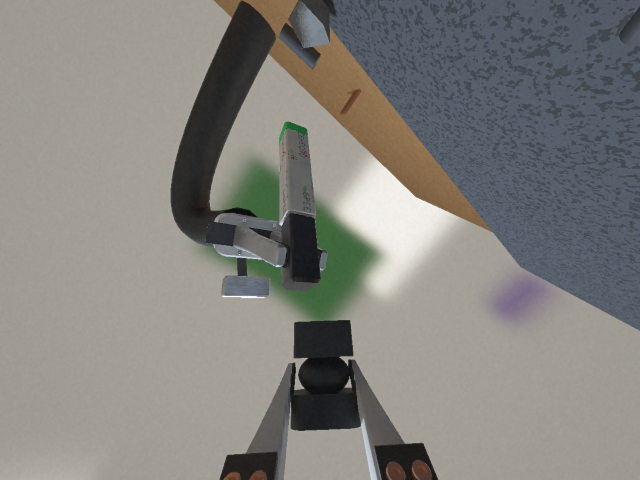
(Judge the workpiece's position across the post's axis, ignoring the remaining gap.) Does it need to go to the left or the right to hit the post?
left
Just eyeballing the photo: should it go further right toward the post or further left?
It should go further left.
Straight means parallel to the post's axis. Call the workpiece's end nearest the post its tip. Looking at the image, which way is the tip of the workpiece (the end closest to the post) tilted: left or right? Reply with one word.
right
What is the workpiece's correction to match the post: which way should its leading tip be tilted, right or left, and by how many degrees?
Left, 3 degrees
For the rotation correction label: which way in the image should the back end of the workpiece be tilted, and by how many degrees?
Right, 3°
